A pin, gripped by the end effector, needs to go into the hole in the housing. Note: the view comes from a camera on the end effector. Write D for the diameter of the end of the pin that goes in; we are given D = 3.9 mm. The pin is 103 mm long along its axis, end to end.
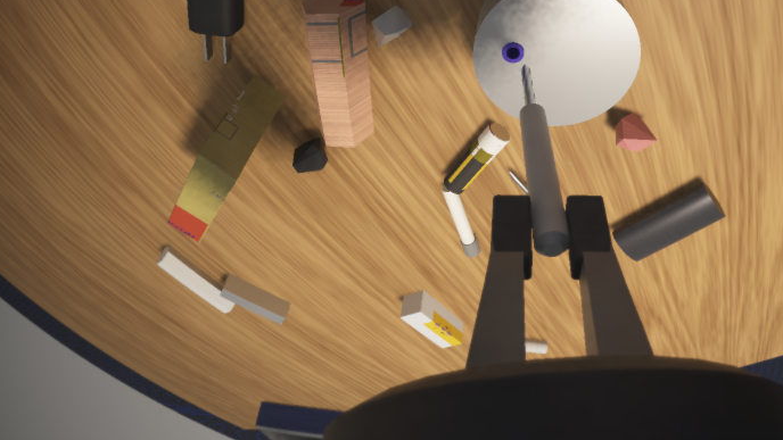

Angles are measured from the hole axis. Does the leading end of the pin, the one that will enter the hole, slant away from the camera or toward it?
away

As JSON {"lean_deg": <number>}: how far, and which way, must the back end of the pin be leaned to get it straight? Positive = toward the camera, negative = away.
{"lean_deg": -5}

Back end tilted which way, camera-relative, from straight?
Toward the camera.

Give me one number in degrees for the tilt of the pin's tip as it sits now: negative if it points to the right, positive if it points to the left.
+3°

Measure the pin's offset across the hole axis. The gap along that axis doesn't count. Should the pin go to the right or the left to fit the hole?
It should go to the left.

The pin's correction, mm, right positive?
-4.8 mm
